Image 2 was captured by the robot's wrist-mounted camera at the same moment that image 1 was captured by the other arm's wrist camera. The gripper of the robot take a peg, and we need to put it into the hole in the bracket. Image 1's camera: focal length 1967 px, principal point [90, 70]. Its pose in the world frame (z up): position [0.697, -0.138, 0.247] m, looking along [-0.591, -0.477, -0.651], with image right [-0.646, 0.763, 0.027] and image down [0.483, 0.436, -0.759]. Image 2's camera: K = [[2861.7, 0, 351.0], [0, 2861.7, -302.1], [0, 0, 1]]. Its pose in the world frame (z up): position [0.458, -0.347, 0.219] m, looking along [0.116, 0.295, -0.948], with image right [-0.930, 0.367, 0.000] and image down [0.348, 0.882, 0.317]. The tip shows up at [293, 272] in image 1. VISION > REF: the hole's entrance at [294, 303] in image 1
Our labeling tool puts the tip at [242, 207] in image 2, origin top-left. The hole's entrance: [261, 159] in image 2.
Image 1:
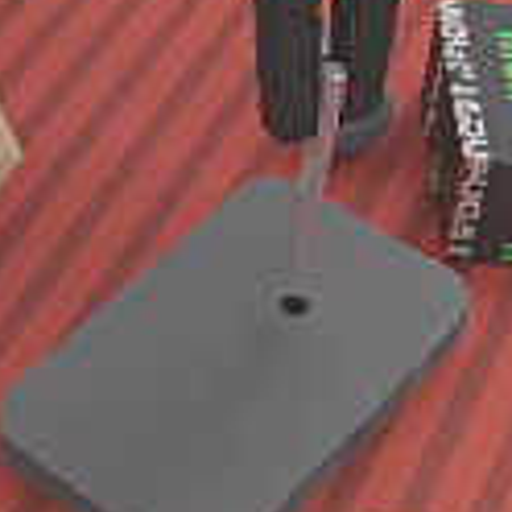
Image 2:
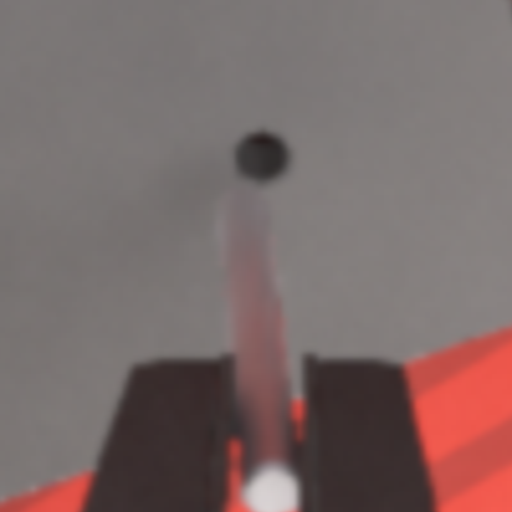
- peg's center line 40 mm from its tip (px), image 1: [333, 73]
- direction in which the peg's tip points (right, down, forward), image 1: [-0.09, 0.80, 0.60]
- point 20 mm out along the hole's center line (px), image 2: [253, 285]
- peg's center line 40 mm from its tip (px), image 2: [272, 487]
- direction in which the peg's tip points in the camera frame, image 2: [-0.08, -0.29, 0.95]
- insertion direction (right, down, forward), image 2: [0.00, -0.32, 0.95]
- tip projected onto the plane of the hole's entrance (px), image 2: [246, 159]
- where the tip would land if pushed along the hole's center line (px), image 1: [288, 306]
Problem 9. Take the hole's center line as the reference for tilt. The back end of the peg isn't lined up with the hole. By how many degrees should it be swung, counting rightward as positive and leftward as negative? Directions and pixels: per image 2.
-5°
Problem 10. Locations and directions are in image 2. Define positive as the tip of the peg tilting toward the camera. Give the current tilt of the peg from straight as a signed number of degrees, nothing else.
-2
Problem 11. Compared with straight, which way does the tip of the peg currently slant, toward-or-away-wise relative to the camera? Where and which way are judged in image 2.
Away from the camera
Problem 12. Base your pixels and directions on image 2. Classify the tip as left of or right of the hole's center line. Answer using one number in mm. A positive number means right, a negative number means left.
-1.3
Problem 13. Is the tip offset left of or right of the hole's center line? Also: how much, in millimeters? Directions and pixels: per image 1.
left, 1.0 mm
